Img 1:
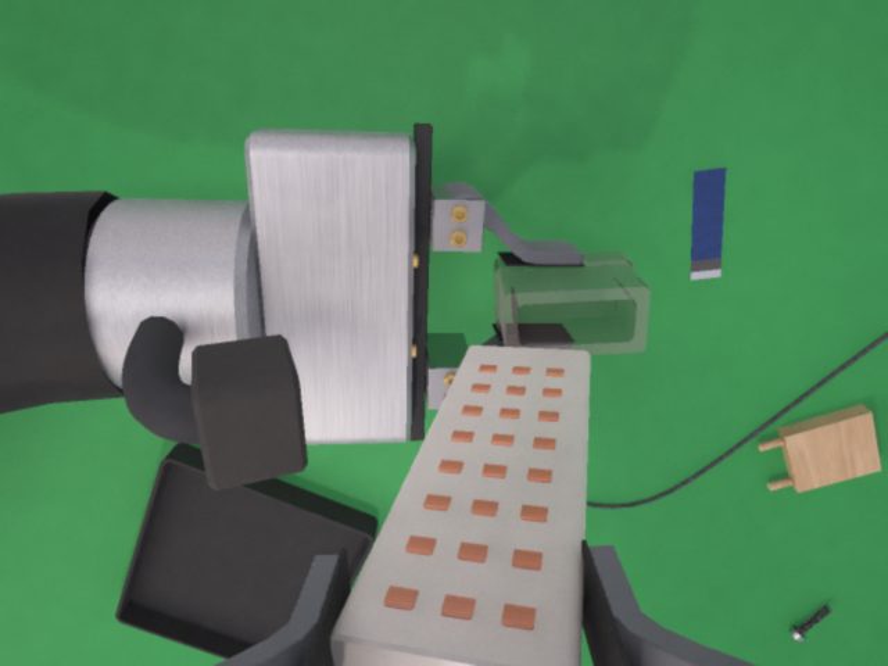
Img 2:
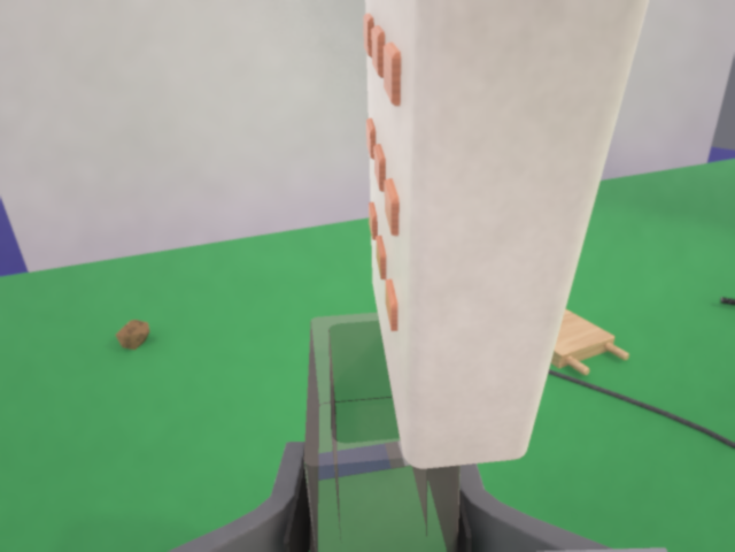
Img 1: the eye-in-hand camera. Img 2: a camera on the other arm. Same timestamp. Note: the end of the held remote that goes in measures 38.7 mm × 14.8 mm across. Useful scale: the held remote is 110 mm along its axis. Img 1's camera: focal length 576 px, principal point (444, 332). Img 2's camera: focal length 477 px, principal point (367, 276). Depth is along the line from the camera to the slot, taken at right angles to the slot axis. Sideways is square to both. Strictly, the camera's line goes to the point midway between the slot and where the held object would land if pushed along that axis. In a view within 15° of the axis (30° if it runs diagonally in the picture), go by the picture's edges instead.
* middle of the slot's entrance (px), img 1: (576, 323)
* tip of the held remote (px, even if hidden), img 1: (527, 368)
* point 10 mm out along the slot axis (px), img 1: (582, 335)
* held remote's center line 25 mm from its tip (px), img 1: (518, 407)
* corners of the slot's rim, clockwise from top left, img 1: (517, 304), (637, 298), (634, 341), (518, 347)
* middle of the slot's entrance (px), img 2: (370, 369)
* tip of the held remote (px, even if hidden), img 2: (434, 349)
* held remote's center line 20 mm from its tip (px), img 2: (443, 232)
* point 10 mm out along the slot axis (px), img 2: (367, 323)
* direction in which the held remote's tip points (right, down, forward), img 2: [0.03, 0.82, 0.58]
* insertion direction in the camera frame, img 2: [0.04, 0.92, 0.38]
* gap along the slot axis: 14.4 mm
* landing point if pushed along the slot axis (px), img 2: (433, 427)
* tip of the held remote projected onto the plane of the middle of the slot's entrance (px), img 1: (523, 349)
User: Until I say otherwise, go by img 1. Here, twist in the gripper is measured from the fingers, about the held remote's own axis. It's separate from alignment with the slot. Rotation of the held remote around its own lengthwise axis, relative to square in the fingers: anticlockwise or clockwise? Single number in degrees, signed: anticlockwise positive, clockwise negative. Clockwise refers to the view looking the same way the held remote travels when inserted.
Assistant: 0
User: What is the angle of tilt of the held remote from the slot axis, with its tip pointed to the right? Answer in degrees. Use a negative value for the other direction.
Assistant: 12
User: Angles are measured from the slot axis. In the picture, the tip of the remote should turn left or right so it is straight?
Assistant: left
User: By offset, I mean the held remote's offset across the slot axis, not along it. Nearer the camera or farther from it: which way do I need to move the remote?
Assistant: Nearer the camera.
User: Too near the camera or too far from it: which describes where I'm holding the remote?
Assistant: Too far from it.
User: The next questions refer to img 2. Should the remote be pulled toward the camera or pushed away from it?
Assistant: pushed
